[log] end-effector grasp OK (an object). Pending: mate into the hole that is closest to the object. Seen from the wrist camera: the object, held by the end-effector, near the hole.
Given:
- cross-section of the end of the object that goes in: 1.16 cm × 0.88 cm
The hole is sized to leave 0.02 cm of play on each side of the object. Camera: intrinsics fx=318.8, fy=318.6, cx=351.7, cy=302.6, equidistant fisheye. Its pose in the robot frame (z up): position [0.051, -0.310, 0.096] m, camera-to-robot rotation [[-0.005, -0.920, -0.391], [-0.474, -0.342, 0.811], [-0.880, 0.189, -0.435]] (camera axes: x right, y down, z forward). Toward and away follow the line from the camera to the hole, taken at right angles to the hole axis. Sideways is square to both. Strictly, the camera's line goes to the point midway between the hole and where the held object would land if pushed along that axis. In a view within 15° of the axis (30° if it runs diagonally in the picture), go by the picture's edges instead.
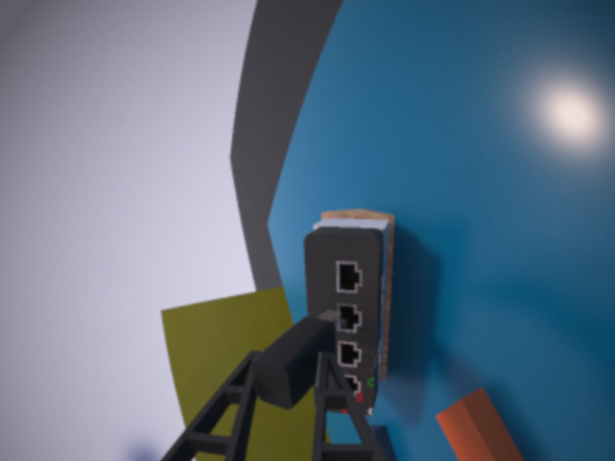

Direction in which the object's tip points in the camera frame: [0.36, -0.36, 0.86]
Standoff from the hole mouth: 5.5 mm
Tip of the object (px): (334, 322)
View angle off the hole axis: 29°
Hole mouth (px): (347, 318)
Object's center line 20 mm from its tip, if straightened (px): (322, 346)
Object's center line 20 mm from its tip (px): (313, 344)

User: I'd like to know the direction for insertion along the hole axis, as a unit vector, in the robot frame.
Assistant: [0.01, 0.78, -0.63]

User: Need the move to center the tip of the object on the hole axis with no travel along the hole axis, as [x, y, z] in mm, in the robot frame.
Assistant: [-0.1, -2.7, -3.3]
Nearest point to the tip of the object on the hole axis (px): (344, 323)

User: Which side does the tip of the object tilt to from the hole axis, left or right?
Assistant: Right

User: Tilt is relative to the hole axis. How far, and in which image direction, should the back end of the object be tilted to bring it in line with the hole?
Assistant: 10° to the right

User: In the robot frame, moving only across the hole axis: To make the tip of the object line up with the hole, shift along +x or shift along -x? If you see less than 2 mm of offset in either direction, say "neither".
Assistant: neither
